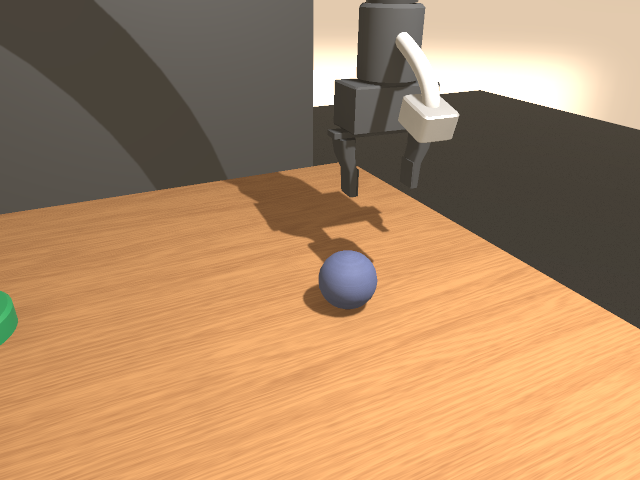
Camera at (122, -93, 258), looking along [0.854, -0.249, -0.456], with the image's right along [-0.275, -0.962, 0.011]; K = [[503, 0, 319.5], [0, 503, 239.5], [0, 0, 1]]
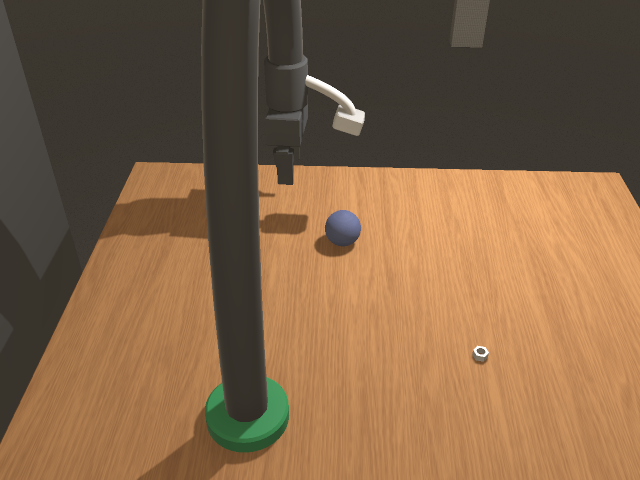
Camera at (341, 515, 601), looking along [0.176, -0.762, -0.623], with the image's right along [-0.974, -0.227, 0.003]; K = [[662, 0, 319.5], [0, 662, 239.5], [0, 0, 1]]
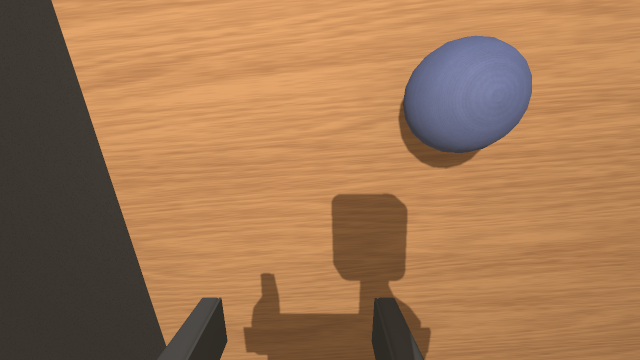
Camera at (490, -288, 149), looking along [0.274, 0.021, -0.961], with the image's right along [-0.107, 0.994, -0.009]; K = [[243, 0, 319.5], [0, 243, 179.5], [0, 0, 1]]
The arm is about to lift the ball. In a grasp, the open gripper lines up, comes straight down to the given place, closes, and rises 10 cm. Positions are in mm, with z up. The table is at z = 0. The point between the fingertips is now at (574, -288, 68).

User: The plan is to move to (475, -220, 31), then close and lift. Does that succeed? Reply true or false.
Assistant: true
